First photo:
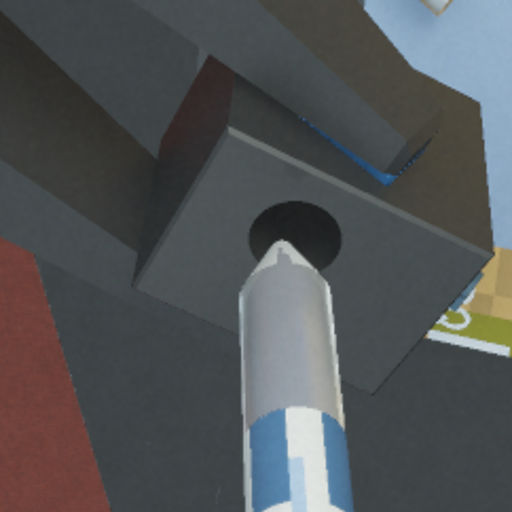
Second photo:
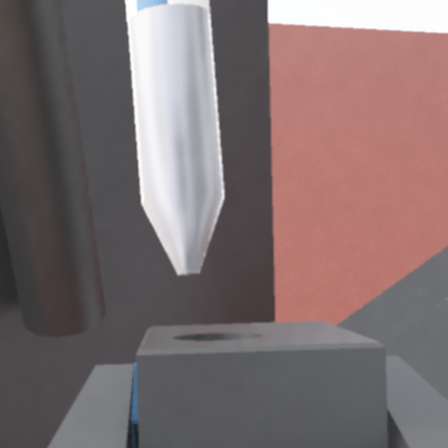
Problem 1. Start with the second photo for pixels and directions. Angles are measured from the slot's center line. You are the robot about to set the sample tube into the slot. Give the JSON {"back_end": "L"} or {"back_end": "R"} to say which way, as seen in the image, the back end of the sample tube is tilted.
{"back_end": "L"}
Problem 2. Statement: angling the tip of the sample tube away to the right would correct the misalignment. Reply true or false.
false
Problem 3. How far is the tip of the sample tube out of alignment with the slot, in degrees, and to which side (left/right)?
2.5 degrees, right
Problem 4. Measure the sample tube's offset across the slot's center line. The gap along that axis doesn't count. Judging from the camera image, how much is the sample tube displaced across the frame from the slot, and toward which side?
4.0 mm toward the left
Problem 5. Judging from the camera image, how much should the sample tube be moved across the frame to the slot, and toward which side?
4.0 mm toward the right
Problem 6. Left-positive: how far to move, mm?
-4.0 mm
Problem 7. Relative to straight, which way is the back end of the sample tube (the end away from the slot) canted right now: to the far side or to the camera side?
Far side
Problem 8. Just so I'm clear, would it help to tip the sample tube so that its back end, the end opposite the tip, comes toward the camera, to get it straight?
Yes
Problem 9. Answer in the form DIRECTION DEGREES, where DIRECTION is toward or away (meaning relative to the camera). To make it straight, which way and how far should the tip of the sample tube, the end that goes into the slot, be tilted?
away 4.7
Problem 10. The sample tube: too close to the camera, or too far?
Too close
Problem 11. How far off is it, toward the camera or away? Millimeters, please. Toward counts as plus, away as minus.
+4.1 mm
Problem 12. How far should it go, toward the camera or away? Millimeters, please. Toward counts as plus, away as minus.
-4.1 mm
